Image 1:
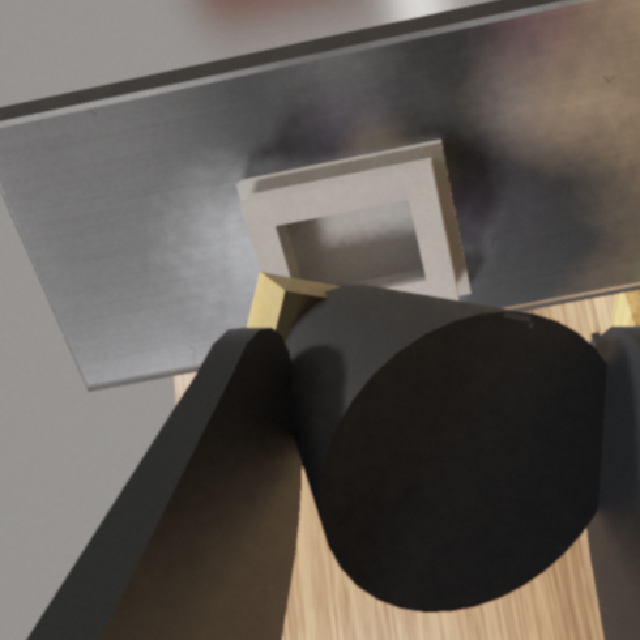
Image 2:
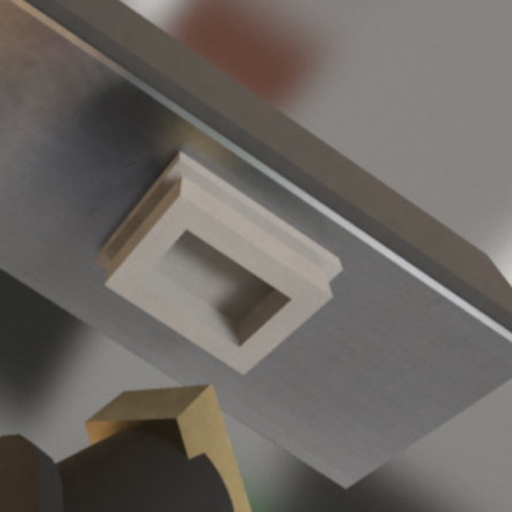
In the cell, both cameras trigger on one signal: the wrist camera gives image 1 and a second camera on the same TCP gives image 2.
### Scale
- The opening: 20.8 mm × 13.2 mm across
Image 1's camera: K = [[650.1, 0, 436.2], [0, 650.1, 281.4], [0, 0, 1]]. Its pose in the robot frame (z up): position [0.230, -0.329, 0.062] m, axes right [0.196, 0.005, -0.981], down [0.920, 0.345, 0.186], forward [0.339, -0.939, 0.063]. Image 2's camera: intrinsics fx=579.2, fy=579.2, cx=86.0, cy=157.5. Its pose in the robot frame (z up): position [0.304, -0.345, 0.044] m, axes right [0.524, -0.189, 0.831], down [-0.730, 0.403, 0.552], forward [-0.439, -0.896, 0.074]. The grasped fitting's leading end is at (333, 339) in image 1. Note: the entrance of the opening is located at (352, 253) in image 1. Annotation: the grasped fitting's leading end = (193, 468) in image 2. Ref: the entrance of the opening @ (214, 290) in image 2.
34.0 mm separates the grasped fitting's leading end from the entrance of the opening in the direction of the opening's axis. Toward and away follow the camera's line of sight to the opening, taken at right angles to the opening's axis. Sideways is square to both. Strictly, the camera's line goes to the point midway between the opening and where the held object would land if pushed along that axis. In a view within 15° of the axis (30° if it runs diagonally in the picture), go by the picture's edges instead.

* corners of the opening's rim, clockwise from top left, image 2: (186, 229), (292, 299), (239, 347), (139, 282)

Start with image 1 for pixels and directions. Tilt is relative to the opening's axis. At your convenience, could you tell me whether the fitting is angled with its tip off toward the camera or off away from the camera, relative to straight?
Away

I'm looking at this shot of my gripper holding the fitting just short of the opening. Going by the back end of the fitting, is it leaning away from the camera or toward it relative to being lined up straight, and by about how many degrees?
Toward the camera, 17°
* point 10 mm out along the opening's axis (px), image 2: (214, 331)

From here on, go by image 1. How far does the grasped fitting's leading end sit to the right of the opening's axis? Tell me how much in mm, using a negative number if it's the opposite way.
1.5
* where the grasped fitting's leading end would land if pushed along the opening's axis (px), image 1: (365, 244)
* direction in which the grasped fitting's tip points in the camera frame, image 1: [-0.49, -0.21, 0.85]
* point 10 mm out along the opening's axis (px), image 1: (343, 275)
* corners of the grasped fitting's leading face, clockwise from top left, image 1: (261, 273), (420, 302), (395, 396), (235, 380)
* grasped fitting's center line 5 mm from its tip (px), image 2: (173, 493)
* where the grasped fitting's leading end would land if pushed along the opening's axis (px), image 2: (198, 286)
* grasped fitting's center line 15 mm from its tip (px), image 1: (396, 389)

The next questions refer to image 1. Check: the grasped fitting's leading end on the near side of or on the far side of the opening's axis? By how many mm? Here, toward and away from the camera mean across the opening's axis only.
2.1 mm to the near side

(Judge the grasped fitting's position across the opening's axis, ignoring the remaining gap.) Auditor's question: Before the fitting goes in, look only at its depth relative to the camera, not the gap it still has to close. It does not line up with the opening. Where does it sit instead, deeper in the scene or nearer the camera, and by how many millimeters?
Nearer the camera, 2.1 mm

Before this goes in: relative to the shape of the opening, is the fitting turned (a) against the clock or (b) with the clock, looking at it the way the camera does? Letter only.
b

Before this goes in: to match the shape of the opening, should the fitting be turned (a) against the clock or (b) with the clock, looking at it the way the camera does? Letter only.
a

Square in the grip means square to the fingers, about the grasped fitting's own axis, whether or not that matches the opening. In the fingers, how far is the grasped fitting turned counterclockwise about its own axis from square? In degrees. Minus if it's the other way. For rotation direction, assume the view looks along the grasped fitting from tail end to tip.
-18

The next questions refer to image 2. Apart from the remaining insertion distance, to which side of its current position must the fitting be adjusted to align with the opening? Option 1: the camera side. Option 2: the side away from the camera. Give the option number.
2

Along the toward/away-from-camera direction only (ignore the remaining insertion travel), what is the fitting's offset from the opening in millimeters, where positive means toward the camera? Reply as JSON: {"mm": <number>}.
{"mm": 0.6}
